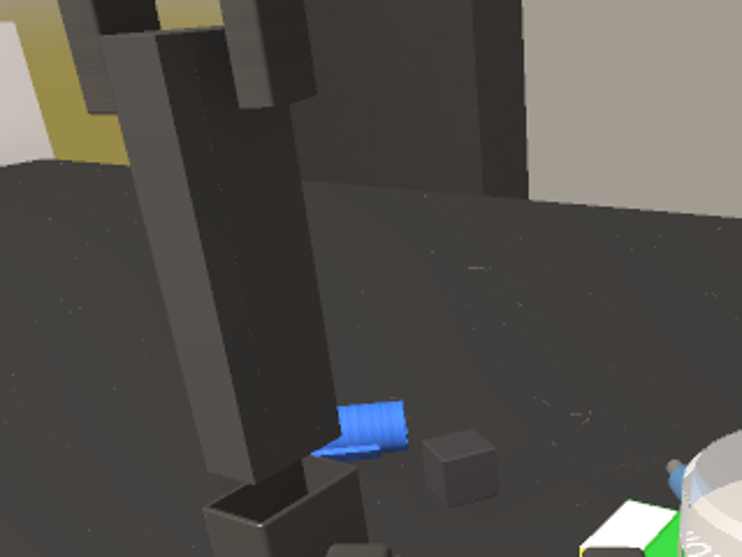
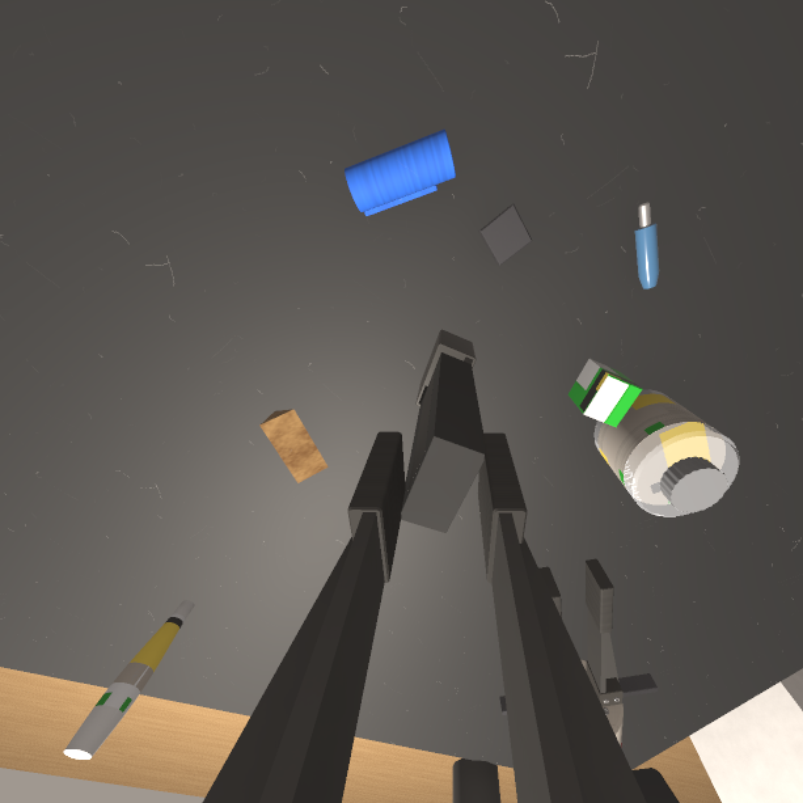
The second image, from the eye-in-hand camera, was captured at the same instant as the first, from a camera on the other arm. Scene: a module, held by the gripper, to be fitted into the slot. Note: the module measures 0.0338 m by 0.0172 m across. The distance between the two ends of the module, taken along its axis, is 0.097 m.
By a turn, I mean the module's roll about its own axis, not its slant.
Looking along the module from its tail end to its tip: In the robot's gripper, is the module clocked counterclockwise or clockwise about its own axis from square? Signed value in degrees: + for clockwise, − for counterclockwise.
21.6
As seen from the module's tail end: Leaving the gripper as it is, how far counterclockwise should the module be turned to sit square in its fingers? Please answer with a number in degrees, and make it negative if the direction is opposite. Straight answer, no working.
21.6
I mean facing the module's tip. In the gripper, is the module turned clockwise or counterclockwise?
Counterclockwise
